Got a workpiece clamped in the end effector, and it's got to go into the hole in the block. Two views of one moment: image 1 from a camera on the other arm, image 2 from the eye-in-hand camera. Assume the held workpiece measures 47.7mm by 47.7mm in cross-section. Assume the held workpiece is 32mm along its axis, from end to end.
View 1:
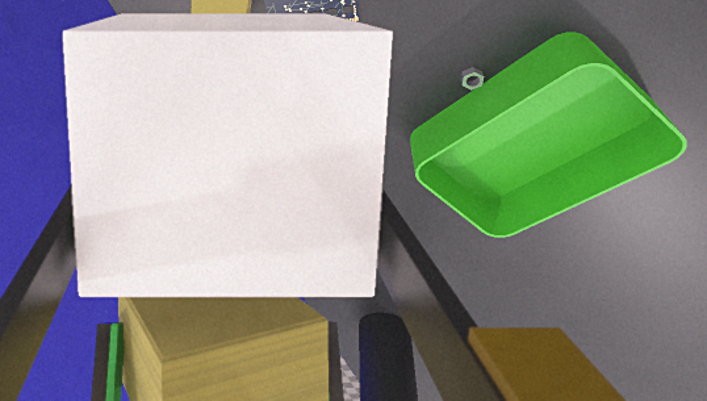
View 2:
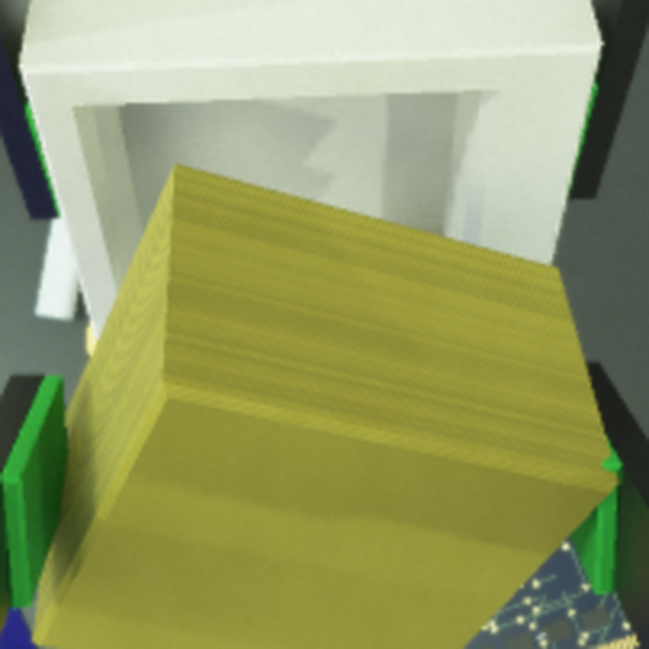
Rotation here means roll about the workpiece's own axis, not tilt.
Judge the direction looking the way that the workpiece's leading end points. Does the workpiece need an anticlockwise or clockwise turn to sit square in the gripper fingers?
Anticlockwise
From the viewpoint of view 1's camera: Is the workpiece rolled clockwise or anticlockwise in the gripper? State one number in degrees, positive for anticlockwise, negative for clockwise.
+22
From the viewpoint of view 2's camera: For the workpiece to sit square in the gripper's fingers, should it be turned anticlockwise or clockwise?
Anticlockwise
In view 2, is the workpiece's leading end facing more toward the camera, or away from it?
Away
